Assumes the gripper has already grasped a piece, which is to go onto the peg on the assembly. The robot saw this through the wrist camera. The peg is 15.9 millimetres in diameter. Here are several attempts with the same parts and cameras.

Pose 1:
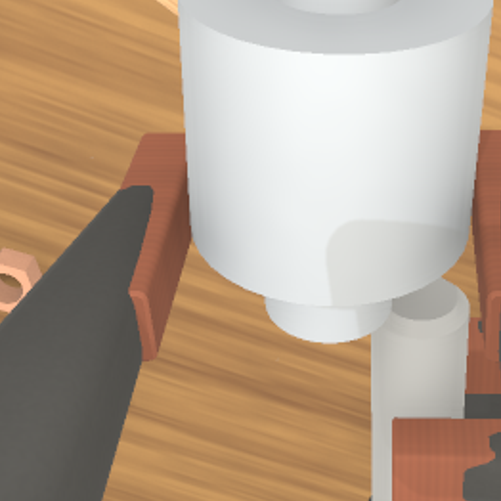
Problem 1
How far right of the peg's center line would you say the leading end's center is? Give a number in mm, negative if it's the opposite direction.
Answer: -15
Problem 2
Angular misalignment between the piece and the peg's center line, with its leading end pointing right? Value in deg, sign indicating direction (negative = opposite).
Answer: -3
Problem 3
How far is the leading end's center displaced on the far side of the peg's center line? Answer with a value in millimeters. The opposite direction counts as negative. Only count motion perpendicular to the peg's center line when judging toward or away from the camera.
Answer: -2
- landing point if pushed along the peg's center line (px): [328, 304]

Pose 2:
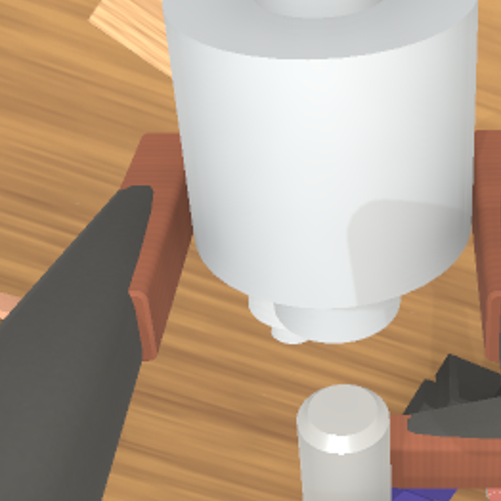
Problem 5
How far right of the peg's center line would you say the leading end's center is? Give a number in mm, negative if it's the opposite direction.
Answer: 0
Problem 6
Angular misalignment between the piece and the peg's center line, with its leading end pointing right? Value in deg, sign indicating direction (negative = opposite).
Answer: 0
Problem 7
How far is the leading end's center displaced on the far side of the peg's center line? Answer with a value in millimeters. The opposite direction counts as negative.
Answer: 0
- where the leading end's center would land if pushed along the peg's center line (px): [343, 409]

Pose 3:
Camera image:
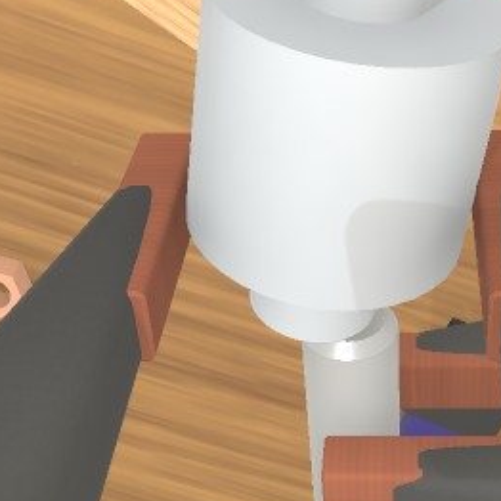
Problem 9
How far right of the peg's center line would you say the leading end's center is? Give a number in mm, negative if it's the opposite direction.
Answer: -6
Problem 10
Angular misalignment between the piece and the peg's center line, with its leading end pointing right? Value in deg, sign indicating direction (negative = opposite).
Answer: -10
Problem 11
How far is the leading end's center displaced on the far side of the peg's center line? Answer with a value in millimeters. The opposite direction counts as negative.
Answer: -1
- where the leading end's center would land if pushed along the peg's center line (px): [314, 324]

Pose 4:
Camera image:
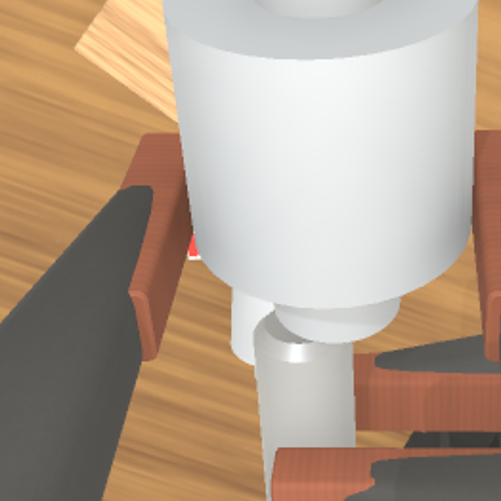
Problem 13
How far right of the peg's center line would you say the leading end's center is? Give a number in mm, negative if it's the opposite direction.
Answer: 6
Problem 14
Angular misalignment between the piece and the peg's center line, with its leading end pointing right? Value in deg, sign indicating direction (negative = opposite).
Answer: 1
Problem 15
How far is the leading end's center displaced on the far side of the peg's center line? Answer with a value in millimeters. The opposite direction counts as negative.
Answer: 0
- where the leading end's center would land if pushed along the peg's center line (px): [338, 321]

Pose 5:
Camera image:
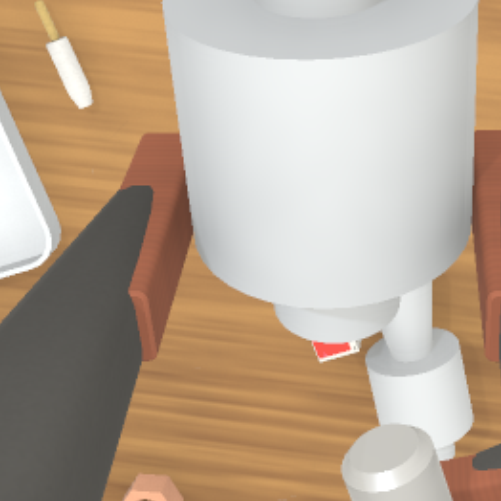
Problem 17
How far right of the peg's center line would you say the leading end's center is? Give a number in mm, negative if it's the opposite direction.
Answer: 1
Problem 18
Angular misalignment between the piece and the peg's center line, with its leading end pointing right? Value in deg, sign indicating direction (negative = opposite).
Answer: -13
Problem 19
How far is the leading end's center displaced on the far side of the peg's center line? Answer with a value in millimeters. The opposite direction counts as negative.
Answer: 3
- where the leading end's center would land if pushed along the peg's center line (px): [384, 434]
